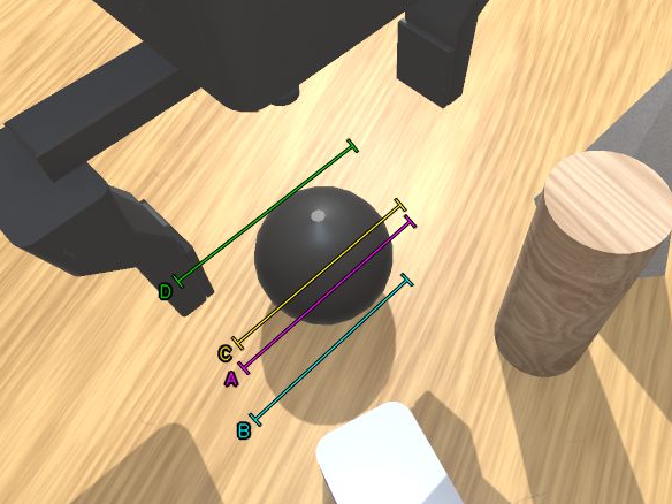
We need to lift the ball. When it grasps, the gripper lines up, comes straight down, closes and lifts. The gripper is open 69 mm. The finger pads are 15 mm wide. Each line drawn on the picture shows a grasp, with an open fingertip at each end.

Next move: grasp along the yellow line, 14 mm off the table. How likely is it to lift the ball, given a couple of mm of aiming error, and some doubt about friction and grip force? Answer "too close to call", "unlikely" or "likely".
likely
